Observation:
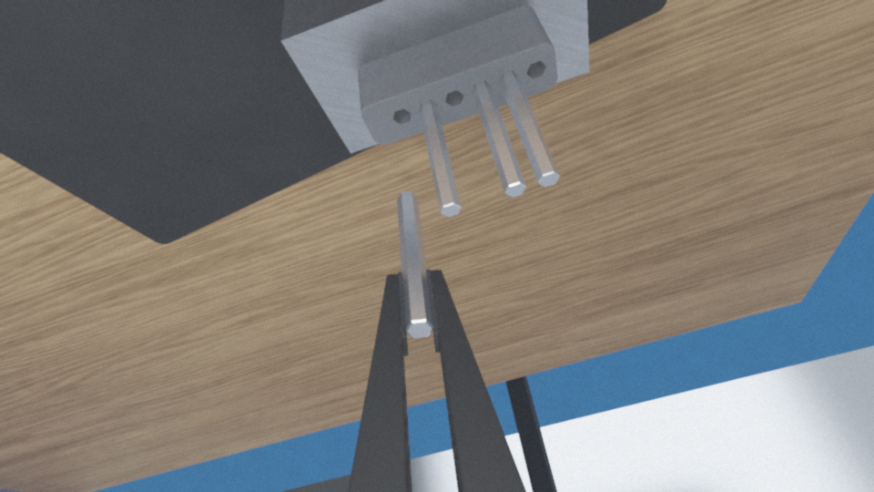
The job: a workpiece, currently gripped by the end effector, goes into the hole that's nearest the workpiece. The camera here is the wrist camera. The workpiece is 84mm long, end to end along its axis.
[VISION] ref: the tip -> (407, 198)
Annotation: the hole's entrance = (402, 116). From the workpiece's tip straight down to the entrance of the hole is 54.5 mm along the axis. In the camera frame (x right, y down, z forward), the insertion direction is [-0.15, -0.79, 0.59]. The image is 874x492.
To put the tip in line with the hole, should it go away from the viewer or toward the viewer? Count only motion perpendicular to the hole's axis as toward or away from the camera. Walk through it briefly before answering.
Tip at (407, 198), hole at (402, 116)
Gap along the axis ≈ 54.5 mm
Pushed straight in, it lands at (395, 124)
Its miss has a component of 6.3 px away from the viewer
Scale that way ≈ 1.52 px/mm
Offset = 6.3 / 1.52 = 4.1 mm
So: Toward

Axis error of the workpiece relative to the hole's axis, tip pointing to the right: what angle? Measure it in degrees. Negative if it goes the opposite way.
1

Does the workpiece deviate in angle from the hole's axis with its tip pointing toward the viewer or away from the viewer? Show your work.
Tip at (407, 198)
50 mm back along its center line: (413, 265)
If it were straight, that would be at (420, 289)
The difference has a component of 19.9 px toward the viewer
At about 1.37 px/mm, that's 19.9 / 1.37 = 14.5 mm
Its back end leans asin(14.5 / 50) = 17° that way, so its tip points away from the viewer
So: Away

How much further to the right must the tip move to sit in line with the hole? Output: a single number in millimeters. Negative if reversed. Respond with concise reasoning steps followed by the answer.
Tip at (407, 198), hole at (402, 116)
Gap along the axis ≈ 54.5 mm
Pushed straight in, it lands at (395, 124)
Its miss has a component of 7.3 px to the left
Scale that way ≈ 1.87 px/mm
Offset = 7.3 / 1.87 = 3.9 mm
So: 3.9

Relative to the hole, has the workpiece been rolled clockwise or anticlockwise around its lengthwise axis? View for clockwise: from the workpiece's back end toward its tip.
Clockwise

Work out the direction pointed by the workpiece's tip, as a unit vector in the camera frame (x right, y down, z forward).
[-0.10, -0.59, 0.80]
